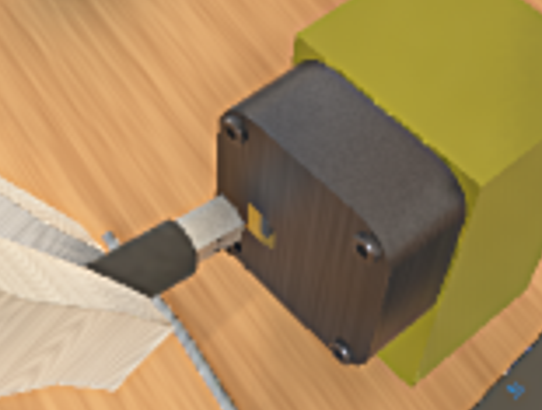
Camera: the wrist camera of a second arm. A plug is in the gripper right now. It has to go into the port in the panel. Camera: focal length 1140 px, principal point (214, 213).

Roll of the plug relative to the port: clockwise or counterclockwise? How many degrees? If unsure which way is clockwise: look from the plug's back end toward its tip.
Can't tell exactly from this view: somewhere between 9.0 deg clockwise and 31.0 deg counterclockwise. I'd look again from closer, or from another side.

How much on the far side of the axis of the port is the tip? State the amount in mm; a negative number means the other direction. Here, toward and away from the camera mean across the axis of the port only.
2.3

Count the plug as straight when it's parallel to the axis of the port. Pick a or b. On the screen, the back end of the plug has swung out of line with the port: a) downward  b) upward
b

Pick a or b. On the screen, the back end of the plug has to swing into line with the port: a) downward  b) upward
a

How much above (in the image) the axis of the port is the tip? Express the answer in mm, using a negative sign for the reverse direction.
4.9

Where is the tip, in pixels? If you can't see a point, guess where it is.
(232, 218)

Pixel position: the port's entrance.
(261, 228)

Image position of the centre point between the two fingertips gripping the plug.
(95, 304)

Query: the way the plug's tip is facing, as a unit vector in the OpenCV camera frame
[0.81, -0.45, 0.38]

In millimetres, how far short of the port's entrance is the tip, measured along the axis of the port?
2.8 mm

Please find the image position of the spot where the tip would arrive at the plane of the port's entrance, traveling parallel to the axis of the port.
(242, 210)
